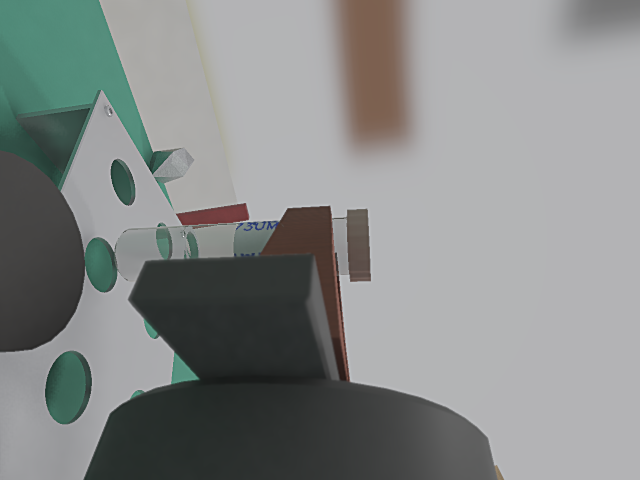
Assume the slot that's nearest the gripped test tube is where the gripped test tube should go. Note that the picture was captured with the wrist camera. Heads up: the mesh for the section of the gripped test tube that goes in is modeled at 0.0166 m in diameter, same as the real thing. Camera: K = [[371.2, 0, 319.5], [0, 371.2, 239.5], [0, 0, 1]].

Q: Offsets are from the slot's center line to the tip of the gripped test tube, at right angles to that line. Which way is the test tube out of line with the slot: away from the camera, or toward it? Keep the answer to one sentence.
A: It is out of line toward the camera.

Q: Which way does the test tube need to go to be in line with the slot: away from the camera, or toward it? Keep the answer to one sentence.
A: It needs to go away from the camera.

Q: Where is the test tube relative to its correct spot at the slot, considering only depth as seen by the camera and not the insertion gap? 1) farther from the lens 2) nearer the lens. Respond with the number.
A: 2

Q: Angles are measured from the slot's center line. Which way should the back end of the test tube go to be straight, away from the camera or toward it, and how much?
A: Away from the camera, 8 degrees.

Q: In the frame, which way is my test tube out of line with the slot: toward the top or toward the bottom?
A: top

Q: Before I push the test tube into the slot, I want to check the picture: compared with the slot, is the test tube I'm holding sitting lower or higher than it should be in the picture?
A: higher

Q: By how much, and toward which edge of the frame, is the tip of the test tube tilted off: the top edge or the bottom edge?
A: 6° toward the top edge
